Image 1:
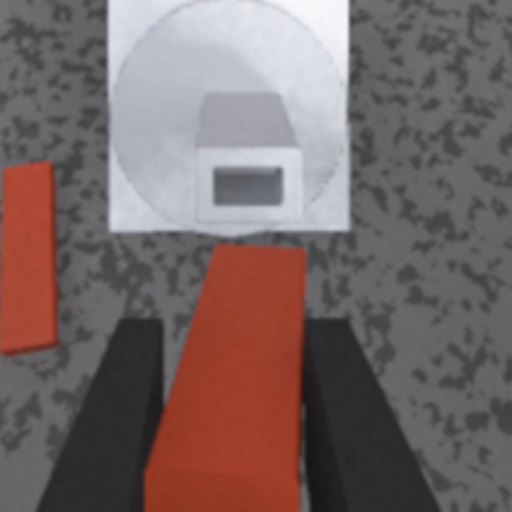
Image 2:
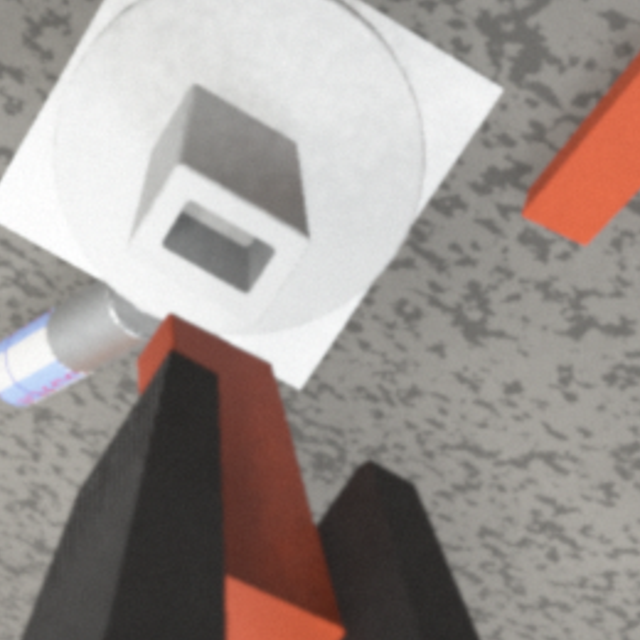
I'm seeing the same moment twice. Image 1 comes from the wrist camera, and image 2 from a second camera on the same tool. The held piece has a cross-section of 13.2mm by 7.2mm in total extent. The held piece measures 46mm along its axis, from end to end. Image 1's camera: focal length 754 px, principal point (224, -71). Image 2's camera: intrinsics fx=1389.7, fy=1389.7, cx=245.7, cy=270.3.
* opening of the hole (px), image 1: (248, 186)
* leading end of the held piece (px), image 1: (259, 270)
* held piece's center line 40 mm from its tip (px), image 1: (228, 465)
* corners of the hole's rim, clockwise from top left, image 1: (212, 166), (283, 165), (283, 205), (212, 206)
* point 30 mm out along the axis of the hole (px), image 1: (254, 251)
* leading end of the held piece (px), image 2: (205, 363)
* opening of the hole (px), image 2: (218, 247)
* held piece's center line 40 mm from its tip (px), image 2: (242, 587)
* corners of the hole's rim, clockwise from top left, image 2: (188, 197), (278, 249), (247, 296), (158, 245)
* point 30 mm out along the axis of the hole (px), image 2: (213, 333)
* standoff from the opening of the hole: 38 mm
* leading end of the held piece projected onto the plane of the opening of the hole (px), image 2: (213, 249)
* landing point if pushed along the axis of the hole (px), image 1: (250, 183)
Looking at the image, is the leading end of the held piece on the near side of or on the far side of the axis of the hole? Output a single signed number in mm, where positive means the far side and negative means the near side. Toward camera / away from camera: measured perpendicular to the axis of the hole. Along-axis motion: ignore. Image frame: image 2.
0
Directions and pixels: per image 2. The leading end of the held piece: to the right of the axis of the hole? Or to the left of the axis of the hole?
left
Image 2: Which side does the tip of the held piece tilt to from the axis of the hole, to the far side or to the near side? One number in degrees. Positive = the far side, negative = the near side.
-3
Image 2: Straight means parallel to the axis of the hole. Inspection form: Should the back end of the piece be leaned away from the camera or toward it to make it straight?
The back end should be leaned 3° toward the camera.
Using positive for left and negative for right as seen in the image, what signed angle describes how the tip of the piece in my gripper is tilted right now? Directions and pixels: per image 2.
6°
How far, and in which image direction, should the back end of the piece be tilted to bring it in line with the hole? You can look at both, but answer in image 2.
6° to the left
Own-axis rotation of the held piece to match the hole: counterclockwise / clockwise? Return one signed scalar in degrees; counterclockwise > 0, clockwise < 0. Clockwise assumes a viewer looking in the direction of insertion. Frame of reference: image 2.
0
